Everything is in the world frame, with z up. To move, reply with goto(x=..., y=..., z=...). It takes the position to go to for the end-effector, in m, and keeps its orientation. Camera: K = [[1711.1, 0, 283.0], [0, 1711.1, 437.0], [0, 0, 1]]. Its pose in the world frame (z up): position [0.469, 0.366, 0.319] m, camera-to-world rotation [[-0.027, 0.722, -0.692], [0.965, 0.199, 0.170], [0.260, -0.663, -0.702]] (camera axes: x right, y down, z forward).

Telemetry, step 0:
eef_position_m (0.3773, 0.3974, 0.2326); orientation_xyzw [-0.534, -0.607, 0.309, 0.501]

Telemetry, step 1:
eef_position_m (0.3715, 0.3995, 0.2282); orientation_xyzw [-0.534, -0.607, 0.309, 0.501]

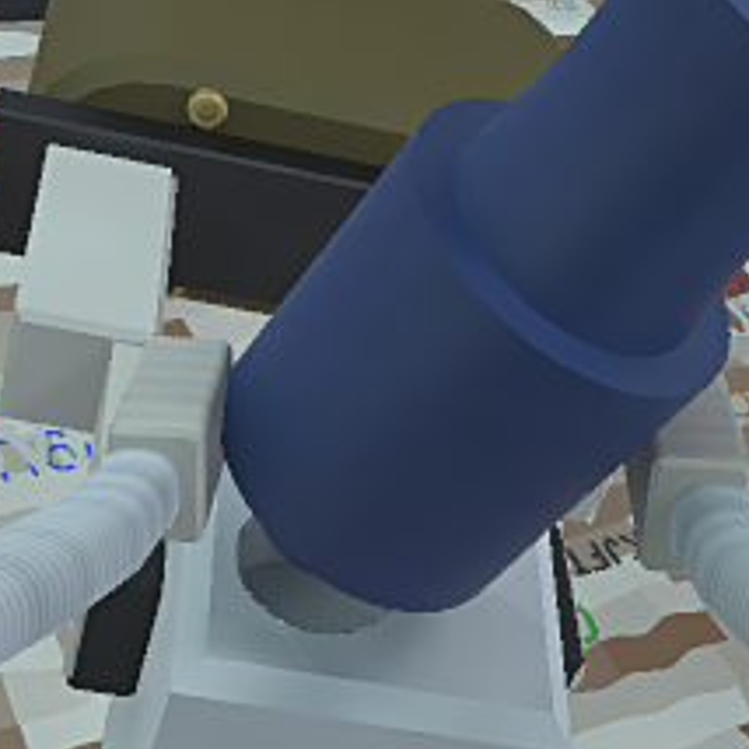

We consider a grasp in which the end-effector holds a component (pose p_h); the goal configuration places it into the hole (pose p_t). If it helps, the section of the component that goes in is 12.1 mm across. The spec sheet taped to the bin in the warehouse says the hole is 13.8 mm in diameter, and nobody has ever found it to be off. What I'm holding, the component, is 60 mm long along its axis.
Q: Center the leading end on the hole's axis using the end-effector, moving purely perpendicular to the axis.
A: goto(x=0.3725, y=0.4007, z=0.2282)
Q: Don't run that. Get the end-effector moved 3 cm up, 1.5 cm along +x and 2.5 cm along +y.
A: goto(x=0.3865, y=0.4245, z=0.2582)
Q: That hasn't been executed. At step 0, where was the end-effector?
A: (0.3773, 0.3974, 0.2326)
